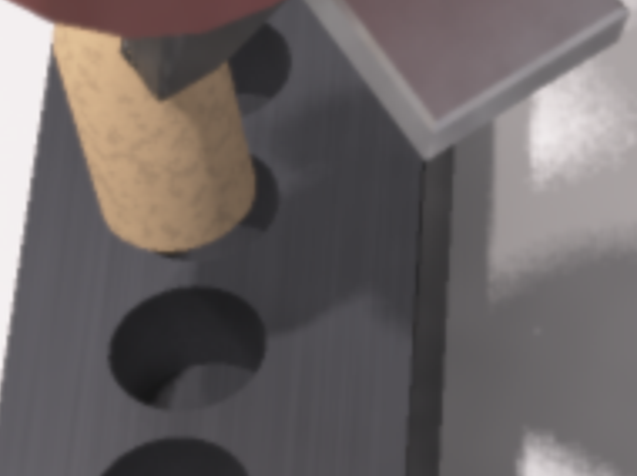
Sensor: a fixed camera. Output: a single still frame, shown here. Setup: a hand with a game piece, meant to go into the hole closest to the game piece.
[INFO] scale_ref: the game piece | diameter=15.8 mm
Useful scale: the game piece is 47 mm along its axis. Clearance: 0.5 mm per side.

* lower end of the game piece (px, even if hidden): [179, 196]
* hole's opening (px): [187, 347]
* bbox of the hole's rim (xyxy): [108, 286, 266, 410]
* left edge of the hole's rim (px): [109, 366]
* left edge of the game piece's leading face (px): [108, 213]
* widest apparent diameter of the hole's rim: 160 px
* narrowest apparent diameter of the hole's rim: 122 px
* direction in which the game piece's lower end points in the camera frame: [0.06, 0.61, 0.79]
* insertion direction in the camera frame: [0.03, 0.59, 0.81]
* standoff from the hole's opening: 18.6 mm
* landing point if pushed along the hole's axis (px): [206, 309]
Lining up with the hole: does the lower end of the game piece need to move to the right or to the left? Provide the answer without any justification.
left
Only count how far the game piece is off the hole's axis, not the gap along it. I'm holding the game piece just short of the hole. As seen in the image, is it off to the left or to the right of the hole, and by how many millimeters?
To the right, 2.9 mm
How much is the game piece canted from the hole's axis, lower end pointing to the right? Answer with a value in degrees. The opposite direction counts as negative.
+1.0
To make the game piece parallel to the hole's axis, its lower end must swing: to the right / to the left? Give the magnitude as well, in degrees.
left, 1.0°
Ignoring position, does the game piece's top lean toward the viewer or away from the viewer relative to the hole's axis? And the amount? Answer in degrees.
away, 2.1°
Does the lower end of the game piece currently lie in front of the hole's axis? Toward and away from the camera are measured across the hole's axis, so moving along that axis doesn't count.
no
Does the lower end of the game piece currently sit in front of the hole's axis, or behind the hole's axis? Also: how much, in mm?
behind, 4.5 mm
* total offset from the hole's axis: 5.3 mm
